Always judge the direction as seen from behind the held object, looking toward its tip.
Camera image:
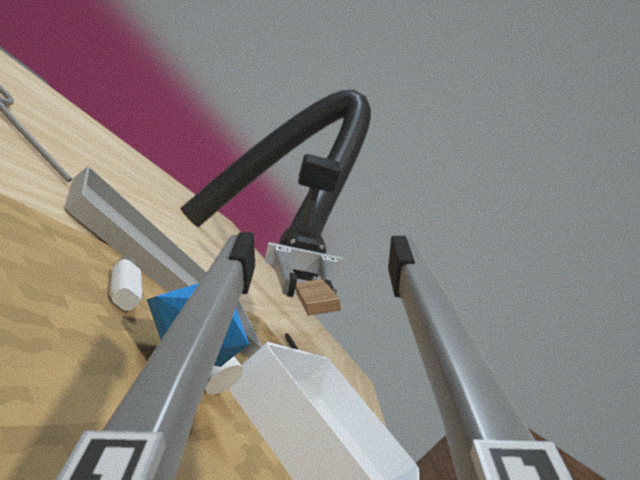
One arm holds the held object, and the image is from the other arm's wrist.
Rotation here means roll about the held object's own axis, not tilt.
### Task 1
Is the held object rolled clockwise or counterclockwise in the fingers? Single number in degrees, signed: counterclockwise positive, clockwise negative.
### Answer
-19
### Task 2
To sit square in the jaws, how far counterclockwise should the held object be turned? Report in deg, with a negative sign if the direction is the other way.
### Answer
19
